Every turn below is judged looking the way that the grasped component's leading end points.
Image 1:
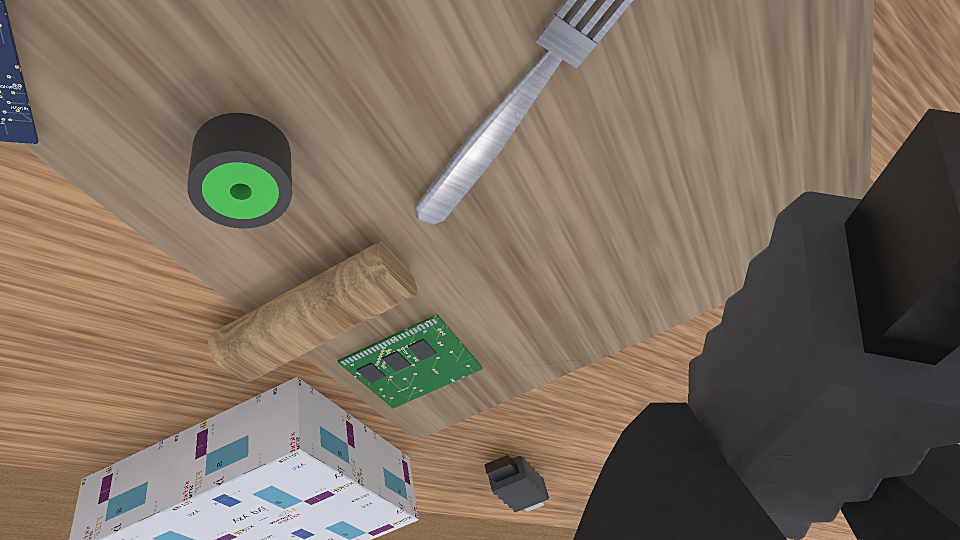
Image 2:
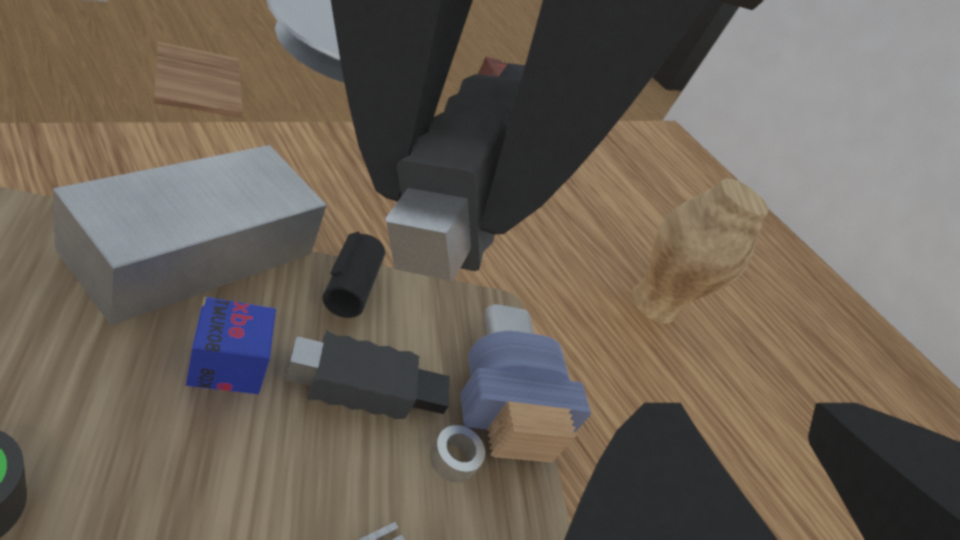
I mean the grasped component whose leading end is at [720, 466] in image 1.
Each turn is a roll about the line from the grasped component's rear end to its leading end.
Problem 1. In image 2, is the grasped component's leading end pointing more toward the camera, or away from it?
toward
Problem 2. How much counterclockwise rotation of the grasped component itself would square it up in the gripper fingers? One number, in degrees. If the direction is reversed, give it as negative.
12
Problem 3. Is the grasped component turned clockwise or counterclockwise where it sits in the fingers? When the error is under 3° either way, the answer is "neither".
clockwise
